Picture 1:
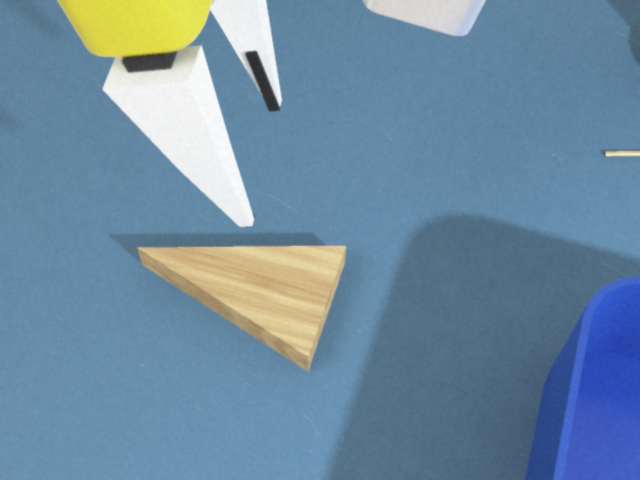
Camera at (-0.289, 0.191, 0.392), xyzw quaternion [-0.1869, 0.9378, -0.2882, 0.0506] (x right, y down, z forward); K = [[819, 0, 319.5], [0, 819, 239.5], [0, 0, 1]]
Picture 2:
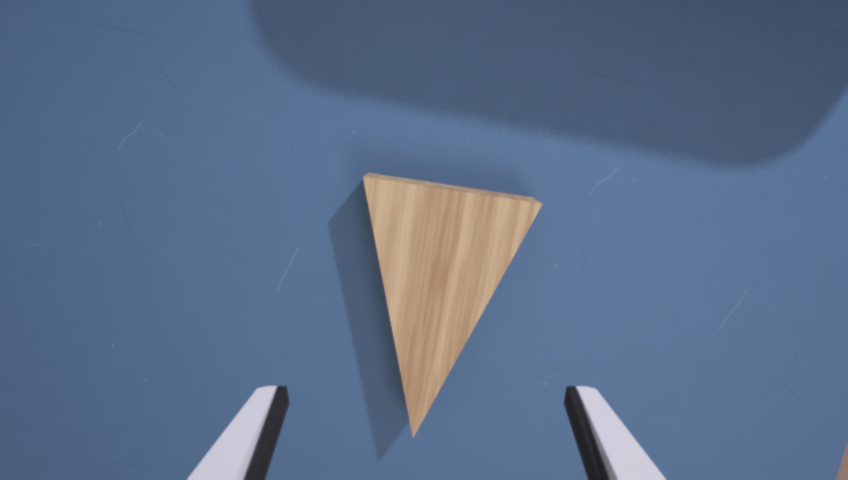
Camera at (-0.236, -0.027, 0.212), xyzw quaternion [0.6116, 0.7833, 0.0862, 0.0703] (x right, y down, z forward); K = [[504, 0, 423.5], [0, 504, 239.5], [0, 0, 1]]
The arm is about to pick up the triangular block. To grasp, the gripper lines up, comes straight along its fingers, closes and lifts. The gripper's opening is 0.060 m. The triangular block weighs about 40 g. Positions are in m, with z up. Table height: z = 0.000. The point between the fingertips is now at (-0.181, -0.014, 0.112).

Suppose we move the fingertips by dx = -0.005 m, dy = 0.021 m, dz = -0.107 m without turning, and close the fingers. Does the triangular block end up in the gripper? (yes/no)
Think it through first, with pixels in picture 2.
Open fingertips: (406, 262) and (547, 262)
Their height above the table: 0.005 m
Way in: a finger hits the triangular block at (401, 284).
Answer: no
